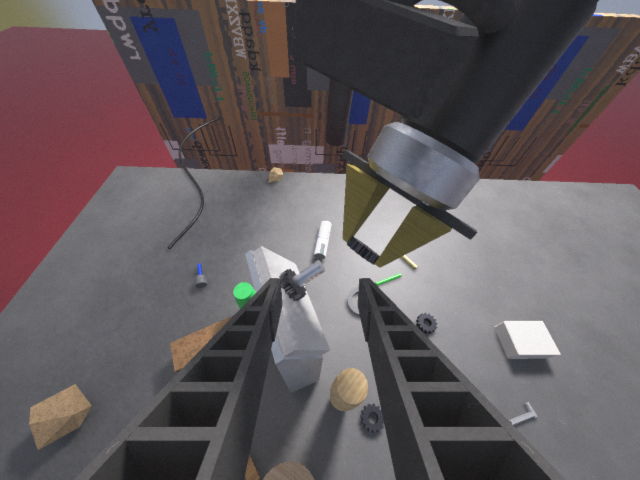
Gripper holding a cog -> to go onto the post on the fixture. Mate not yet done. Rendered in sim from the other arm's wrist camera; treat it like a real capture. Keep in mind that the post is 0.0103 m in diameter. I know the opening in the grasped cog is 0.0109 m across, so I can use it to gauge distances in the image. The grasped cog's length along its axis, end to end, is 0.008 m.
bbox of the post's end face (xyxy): [317, 260, 325, 271]
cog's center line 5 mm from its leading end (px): (364, 248)
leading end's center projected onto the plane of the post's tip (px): (327, 275)
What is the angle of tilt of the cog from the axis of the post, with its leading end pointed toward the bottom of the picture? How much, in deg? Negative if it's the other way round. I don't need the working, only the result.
19
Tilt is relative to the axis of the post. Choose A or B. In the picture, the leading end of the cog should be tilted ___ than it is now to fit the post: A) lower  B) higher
B
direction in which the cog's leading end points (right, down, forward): [-0.58, 0.80, 0.14]
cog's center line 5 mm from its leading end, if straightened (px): (365, 250)
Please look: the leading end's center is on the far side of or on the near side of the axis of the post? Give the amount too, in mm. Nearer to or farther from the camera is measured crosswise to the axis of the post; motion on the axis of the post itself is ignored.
Can't tell exactly from this view: somewhere between 2.0 mm to the near side and 11.0 mm to the far side. A closer look or another angle would help.
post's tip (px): (321, 265)
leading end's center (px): (360, 254)
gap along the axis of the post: 30.0 mm
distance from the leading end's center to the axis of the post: 8.8 mm
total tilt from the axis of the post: 19°
